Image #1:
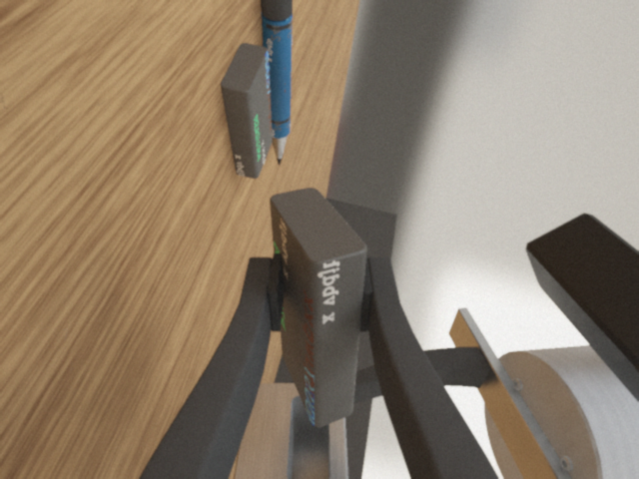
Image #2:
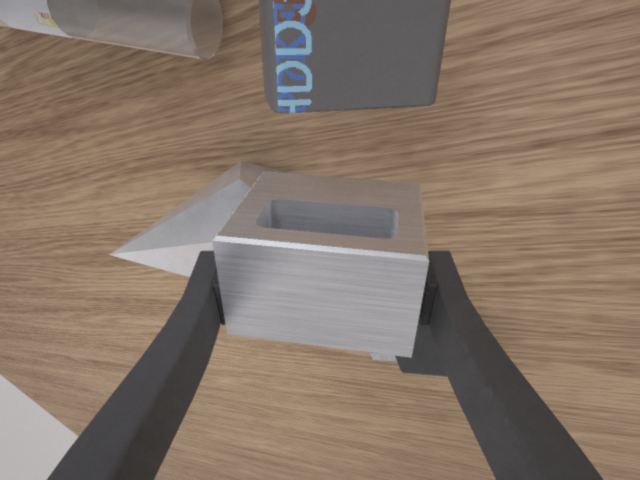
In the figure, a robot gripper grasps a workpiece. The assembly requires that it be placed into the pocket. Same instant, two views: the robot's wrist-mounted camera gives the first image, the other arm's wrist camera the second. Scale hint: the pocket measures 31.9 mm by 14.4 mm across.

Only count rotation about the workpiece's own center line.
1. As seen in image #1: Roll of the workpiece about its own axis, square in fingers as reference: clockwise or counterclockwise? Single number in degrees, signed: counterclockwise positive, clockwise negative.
23
